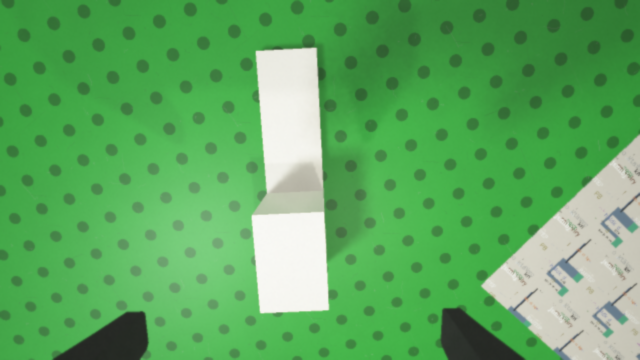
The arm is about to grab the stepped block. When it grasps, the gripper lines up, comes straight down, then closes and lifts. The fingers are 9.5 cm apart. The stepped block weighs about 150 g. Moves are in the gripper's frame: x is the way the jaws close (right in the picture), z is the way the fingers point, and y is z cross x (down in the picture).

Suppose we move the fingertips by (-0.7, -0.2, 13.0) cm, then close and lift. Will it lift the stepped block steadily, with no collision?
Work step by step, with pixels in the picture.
Open fingertips: (228, 212) and (367, 210)
Their height above the table: 1.0 cm
Way in: clear.
The fingers overlap it by 5.3 cm from their tips.
Width at the pads: 3.8 cm
Once gripped, the pads press on it head-on.
Weight: about 150 g
Center of mass: (294, 217), 0.1 cm horizontally from the middle of where it's gripped
The pads can hold that.
Answer: Yes

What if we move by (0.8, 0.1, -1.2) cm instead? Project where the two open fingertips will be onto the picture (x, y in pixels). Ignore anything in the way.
(156, 354) and (483, 350)

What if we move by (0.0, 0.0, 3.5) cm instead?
(187, 278) and (412, 275)

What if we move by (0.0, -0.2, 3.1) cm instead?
(182, 279) and (416, 276)
